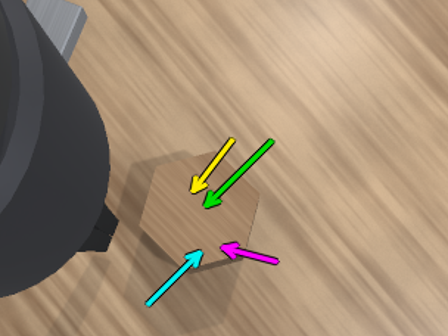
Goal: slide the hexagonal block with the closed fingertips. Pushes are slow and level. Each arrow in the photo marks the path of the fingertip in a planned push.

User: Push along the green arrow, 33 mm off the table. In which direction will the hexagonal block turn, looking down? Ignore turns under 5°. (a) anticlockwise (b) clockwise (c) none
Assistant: c
